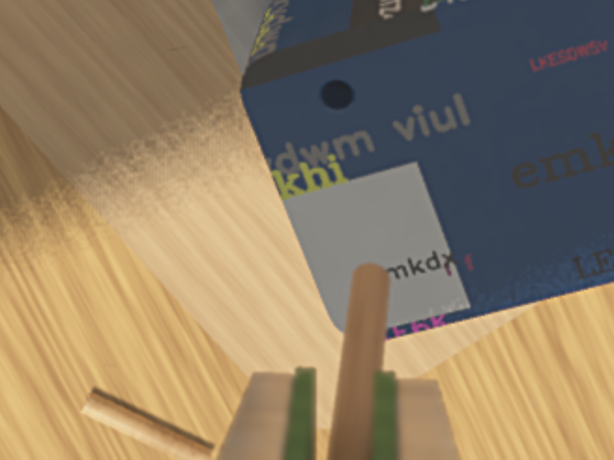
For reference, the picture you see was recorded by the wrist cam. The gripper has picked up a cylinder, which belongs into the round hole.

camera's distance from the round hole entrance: 14.1 cm

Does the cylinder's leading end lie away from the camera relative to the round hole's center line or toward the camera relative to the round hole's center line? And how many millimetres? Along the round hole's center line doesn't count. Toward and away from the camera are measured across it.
toward, 5.4 mm

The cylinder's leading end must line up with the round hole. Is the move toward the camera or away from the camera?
away
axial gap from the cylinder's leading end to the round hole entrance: 42.5 mm

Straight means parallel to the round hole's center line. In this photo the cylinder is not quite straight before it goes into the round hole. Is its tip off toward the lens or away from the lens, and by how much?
Toward the lens, 2°

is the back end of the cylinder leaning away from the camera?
yes
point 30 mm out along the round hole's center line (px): x=317, y=232
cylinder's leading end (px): x=371, y=279
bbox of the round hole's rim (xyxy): [320, 81, 353, 111]
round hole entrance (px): x=336, y=96

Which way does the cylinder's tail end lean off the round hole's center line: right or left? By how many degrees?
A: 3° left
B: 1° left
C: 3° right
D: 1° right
A
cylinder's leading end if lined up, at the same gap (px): x=305, y=315
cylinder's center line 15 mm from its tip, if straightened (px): x=364, y=409
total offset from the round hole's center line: 8.4 mm
